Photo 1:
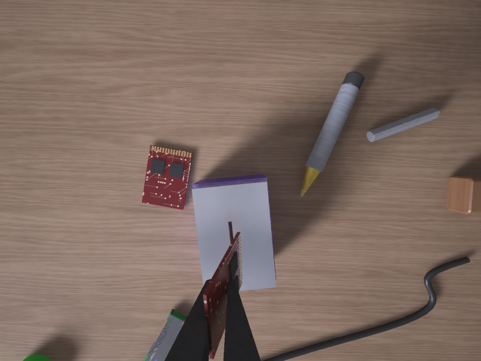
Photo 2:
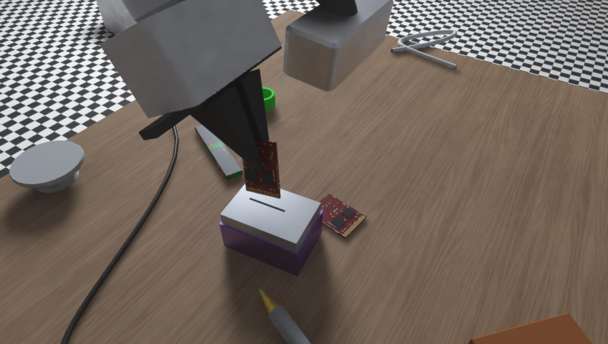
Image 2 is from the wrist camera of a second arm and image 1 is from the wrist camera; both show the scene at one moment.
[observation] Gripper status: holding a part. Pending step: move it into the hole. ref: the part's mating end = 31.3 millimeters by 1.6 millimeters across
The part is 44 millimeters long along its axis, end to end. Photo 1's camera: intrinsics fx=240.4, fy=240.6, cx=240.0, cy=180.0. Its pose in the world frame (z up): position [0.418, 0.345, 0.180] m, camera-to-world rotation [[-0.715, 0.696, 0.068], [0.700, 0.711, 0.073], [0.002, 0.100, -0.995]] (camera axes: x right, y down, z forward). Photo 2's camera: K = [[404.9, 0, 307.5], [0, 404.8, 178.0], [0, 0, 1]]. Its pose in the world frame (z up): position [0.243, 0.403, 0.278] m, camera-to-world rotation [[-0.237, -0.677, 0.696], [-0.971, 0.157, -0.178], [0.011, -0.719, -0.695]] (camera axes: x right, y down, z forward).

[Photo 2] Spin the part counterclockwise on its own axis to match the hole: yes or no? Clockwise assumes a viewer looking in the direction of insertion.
Yes
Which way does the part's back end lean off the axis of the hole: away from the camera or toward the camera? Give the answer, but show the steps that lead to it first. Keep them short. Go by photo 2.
Leading end at (263, 194)
30 mm back along its center line: (259, 157)
If it were straight, that would be at (260, 164)
The difference has a component of 9.7 px away from the camera
At about 0.93 px/mm, that's 9.7 / 0.93 = 10.4 mm
Its back end leans asin(10.4 / 30) = 20° that way, so its leading end points toward the camera
Answer: Away
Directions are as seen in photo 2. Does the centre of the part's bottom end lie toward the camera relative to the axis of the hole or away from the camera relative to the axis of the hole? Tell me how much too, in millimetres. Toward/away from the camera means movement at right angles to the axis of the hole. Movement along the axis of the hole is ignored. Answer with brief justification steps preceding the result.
Photo 2: leading end at (263, 194), hole at (267, 204)
Photo 1: leading end at (240, 257), hole at (232, 247)
Let g be the gap along the axis, d the offset away from photo 2's camera, and s the offset to the right in photo 2
s ≈ -2.4 mm
In photo 2 it looks 8.1 mm out along the axis: 0.67 g + 0.74 d = 8.1
In photo 1 it looks 4.4 mm across the axis (right is positive): -0.73 d - 0.69 s = 4.4
Solving: g = 16.2 mm, d = -3.8 mm
Answer: 3.8 mm toward
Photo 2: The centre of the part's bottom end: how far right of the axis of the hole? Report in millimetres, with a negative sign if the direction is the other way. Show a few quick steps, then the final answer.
Leading end at (263, 194), hole at (267, 204)
Gap along the axis ≈ 16.3 mm
Pushed straight in, it lands at (264, 208)
Its miss has a component of 3.0 px left
Scale that way ≈ 1.28 px/mm
Offset = 3.0 / 1.28 = 2.3 mm
Answer: -2.3
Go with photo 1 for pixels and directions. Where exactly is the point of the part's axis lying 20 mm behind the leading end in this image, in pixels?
(228, 283)
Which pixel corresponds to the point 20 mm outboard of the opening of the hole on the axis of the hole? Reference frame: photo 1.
(231, 261)
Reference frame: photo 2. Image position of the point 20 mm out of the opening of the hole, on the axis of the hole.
(265, 186)
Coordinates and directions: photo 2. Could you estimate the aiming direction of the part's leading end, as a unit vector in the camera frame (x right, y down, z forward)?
[0.04, 0.91, 0.41]
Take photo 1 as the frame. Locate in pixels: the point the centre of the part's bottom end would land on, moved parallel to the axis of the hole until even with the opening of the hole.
(240, 246)
